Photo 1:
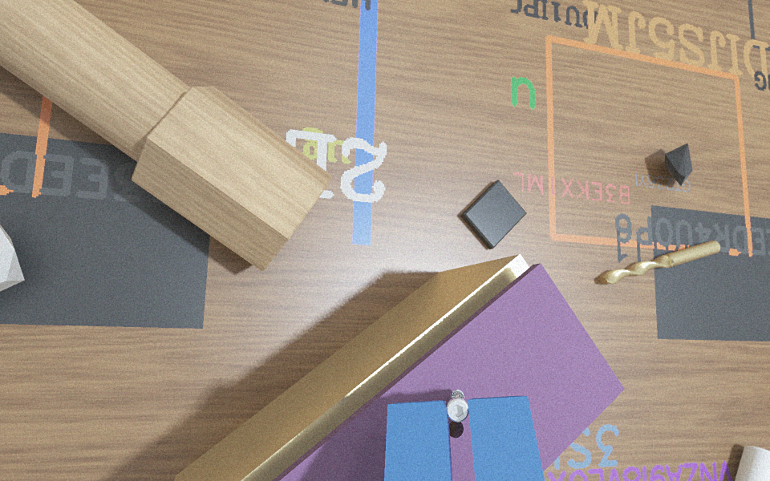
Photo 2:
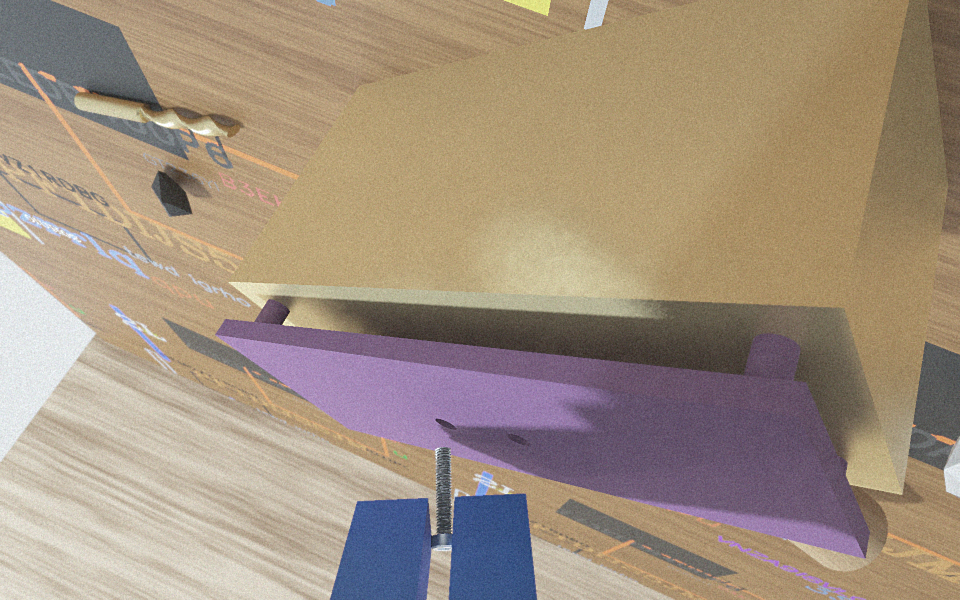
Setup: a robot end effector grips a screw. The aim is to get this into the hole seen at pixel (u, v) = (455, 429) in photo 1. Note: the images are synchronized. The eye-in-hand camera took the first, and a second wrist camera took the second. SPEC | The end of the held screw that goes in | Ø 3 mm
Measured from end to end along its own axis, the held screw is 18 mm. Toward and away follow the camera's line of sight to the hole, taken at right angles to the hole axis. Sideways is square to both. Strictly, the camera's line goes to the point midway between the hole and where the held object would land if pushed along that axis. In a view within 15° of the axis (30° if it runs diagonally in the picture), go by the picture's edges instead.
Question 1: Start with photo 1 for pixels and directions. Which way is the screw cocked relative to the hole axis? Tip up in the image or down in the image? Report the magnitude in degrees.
Up, 11°

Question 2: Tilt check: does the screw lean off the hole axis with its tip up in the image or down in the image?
Up

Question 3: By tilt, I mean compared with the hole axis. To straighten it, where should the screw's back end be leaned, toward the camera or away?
It should be leaned away from the camera.

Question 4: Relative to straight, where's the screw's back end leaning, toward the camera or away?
It's leaning toward the camera.

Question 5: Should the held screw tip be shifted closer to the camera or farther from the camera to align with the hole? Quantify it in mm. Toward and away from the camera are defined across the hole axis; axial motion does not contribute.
Farther, 3.2 mm

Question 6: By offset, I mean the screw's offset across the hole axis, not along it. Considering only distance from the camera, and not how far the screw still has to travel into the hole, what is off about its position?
It is too close to the camera
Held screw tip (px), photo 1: [457, 395]
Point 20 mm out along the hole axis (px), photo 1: [496, 446]
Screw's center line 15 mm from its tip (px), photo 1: [457, 408]
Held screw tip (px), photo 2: [443, 448]
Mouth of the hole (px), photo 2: [445, 424]
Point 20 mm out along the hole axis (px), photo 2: [395, 533]
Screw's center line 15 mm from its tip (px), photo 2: [444, 532]
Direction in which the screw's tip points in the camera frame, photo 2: [-0.04, -0.88, 0.48]
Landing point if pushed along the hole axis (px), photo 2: [448, 437]
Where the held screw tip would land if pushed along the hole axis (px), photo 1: [453, 394]

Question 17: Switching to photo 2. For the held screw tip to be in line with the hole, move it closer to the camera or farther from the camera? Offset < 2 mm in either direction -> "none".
Closer

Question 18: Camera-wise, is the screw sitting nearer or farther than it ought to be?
farther

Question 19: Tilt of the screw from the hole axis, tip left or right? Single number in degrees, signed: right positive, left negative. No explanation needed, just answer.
-25

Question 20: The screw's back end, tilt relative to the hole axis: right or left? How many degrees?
Right, 25°
